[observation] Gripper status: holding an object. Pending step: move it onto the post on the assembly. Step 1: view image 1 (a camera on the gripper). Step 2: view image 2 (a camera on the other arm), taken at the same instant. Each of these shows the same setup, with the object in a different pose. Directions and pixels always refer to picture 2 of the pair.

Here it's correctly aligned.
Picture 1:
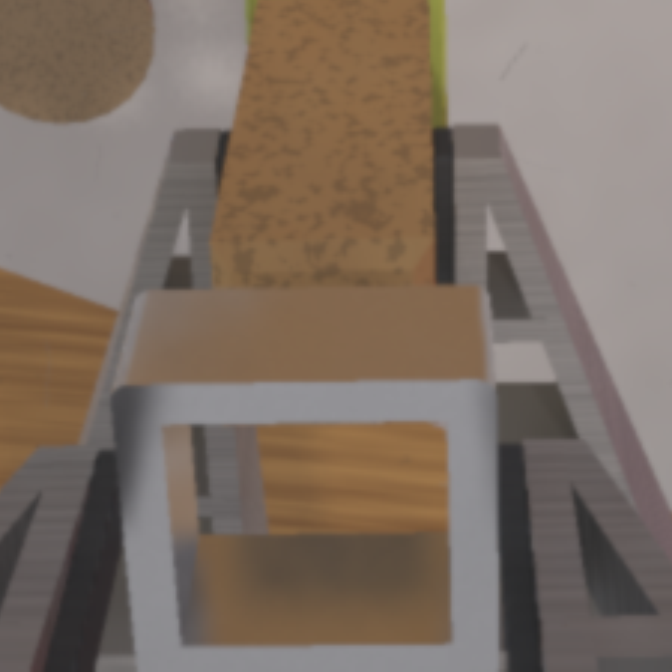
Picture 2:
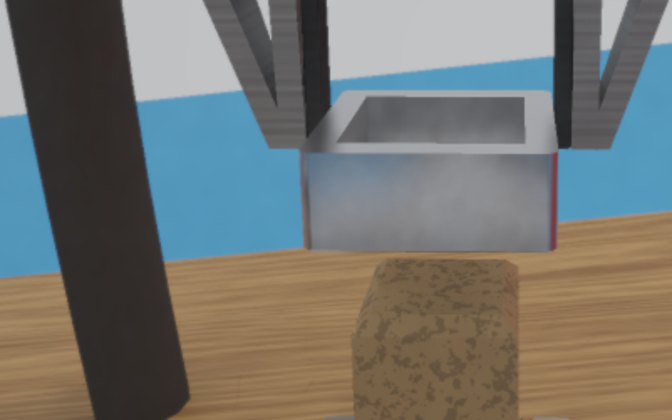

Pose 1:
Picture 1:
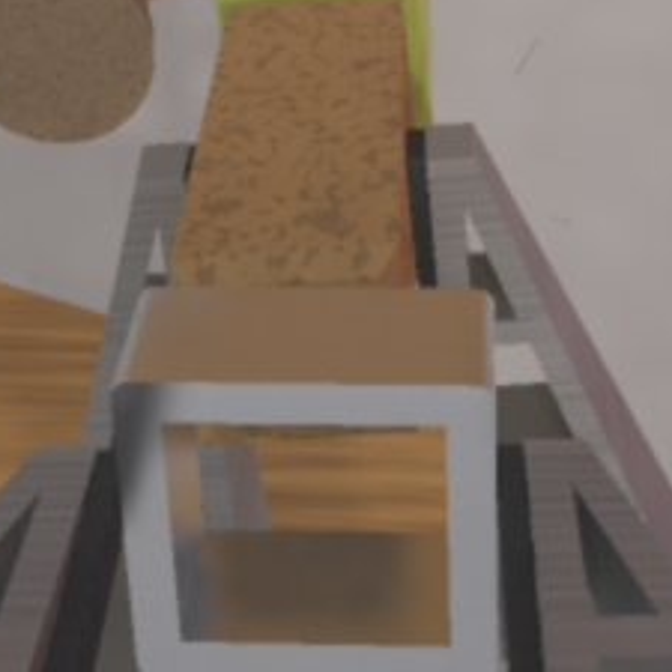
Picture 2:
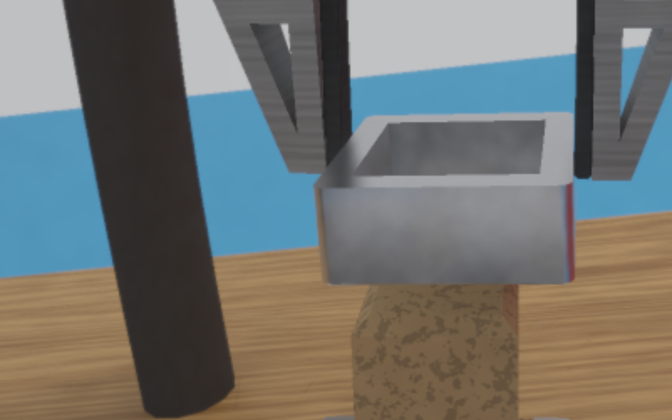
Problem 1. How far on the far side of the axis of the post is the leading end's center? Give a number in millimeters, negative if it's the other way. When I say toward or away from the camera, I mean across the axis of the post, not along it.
-1

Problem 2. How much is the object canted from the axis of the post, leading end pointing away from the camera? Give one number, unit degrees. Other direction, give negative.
0

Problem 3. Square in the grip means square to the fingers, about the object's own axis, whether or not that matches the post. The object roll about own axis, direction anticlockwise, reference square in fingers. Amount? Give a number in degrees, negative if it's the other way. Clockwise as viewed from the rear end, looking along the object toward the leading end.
0
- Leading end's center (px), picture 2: (461, 234)
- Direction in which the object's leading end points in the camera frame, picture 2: [0.04, 0.97, 0.22]

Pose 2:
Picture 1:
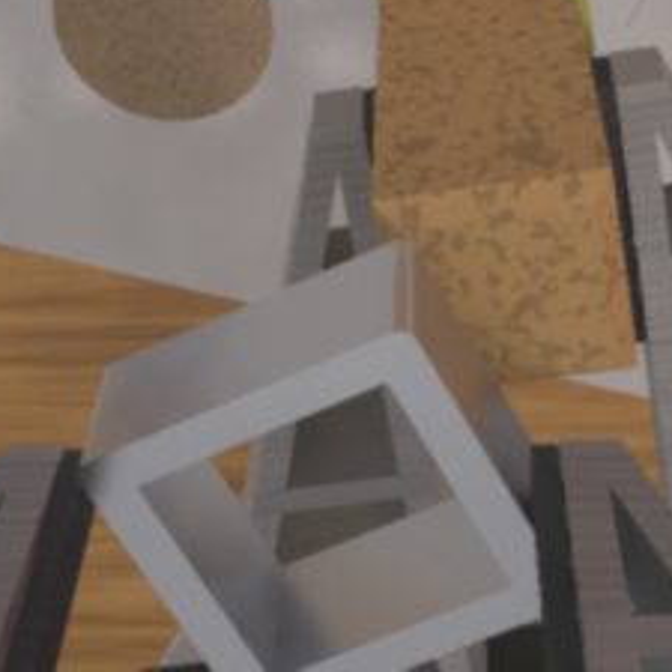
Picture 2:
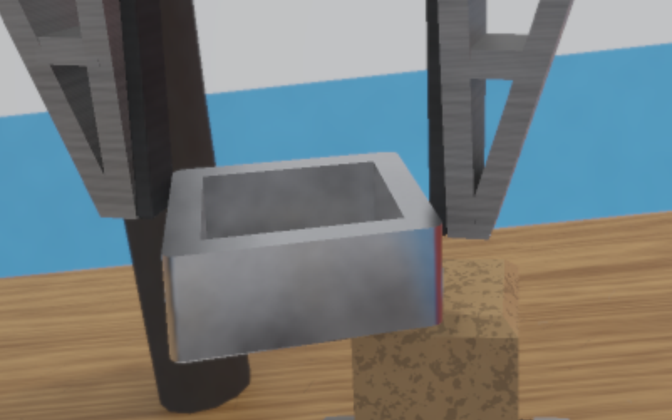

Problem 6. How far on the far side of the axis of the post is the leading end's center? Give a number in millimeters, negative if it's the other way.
-6

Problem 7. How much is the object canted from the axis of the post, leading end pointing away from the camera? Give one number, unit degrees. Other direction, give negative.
-1

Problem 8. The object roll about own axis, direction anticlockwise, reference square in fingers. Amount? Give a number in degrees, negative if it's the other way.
26
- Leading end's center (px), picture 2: (301, 288)
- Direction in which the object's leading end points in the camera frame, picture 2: [0.00, 0.98, 0.20]
